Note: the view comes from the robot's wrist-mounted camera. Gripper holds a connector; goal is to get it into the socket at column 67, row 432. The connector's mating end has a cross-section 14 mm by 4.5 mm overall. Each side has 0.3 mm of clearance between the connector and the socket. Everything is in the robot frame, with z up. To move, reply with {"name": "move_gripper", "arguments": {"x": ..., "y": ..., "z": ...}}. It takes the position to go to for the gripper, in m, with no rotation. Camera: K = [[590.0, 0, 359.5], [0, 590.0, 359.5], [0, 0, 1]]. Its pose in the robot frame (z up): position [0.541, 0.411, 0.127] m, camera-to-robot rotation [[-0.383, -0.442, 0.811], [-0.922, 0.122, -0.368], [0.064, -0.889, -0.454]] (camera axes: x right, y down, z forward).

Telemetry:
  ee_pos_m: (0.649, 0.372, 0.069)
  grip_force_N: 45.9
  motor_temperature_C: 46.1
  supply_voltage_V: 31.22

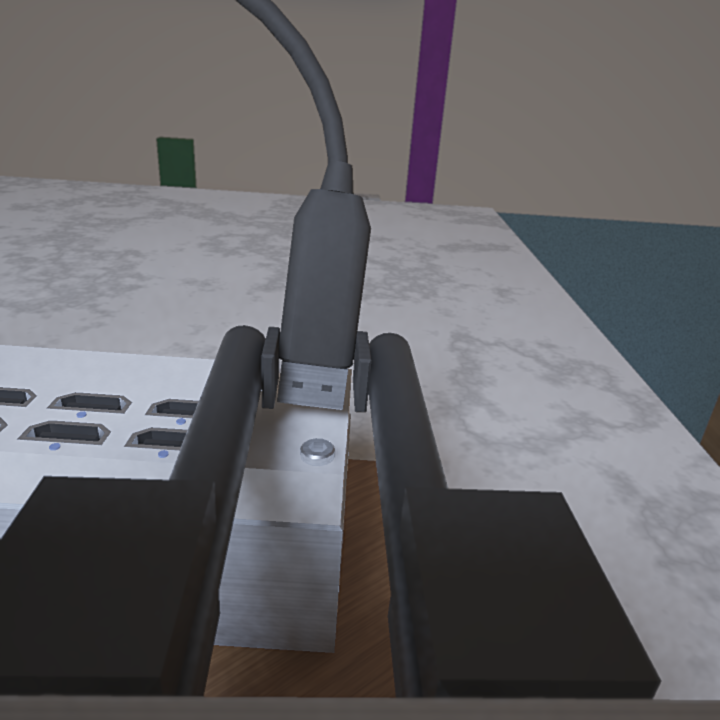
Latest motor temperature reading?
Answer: 46.1 C
